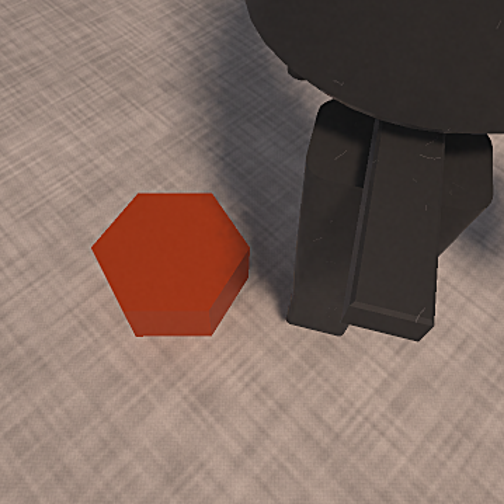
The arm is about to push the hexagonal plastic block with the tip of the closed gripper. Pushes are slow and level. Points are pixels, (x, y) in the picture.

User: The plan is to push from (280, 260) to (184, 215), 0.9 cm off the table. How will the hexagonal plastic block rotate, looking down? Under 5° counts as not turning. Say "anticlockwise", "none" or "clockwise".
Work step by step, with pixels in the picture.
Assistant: In the picture, it goes mostly left.
The center of mass is at (174, 263). Projected to the push's height, it's at (175, 267).
The push's line passes above the center of mass.
Pushing left, above the center of mass, turns it counterclockwise.
Answer: anticlockwise
